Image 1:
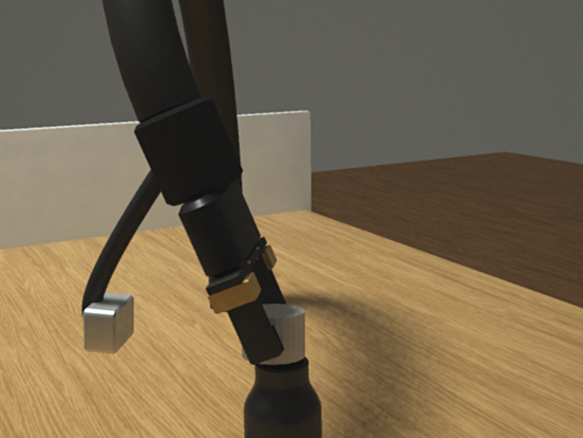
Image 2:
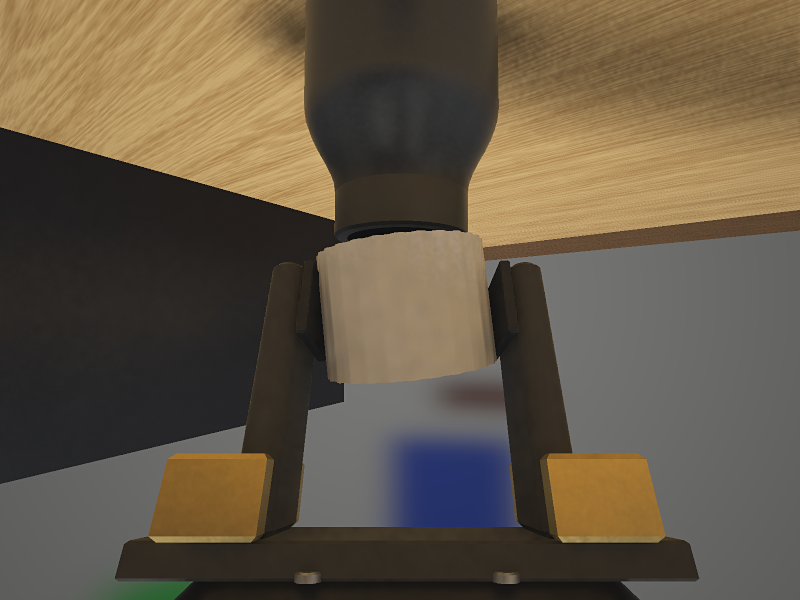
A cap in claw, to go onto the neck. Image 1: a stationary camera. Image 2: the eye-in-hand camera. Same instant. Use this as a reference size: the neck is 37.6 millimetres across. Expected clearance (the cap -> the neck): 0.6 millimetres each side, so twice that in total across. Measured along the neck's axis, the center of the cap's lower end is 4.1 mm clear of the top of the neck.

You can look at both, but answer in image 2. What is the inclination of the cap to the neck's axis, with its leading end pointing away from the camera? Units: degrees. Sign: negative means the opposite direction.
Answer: 0
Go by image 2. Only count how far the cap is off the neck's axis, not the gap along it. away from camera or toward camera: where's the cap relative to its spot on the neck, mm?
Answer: toward camera, 5.5 mm
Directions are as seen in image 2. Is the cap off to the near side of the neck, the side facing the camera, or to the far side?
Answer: near
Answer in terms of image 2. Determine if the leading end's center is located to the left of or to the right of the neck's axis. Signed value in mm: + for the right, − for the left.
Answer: -0.6
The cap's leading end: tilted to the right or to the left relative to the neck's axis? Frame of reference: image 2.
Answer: left
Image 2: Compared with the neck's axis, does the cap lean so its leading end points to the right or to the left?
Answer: left
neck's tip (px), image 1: [281, 360]
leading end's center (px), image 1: [273, 355]
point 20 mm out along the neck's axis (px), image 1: [281, 333]
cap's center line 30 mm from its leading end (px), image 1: [273, 312]
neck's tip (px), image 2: [401, 239]
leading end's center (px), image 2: [399, 250]
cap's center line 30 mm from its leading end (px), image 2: [411, 362]
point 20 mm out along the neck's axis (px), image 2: [401, 310]
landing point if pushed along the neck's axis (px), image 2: [399, 235]
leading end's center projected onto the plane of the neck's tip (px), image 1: [273, 360]
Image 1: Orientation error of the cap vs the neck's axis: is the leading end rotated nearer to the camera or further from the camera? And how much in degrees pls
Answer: nearer, 6 deg
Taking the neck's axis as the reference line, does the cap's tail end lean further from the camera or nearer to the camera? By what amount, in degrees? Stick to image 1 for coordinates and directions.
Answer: further, 6 deg
